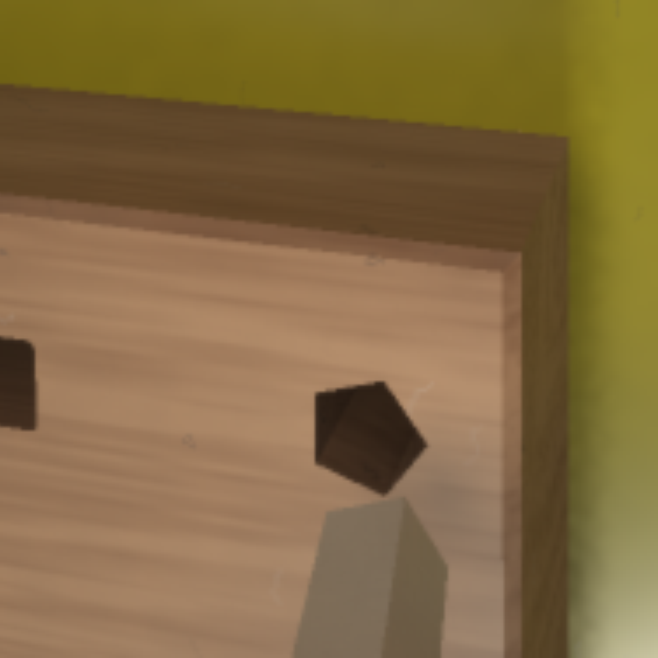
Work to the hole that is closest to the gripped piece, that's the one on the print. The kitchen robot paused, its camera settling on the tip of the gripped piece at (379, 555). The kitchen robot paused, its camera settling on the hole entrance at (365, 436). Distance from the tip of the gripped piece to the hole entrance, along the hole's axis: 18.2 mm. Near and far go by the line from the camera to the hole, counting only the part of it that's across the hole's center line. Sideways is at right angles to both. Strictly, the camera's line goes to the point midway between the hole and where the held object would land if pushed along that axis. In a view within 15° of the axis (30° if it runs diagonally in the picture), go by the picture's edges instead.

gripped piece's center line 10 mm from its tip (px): (367, 629)
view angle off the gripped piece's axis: 27.7°
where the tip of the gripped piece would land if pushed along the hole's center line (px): (435, 427)
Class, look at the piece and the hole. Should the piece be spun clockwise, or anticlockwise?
anticlockwise
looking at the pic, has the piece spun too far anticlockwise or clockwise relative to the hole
clockwise
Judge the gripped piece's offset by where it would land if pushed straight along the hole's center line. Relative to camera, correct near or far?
Far
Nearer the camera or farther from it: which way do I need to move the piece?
Farther from it.
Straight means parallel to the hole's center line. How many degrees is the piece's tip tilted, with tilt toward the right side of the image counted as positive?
-6.7°
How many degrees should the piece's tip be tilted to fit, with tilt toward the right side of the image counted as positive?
6.7°
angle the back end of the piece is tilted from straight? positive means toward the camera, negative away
+9.7°
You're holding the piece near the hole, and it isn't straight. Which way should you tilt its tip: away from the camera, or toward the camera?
toward
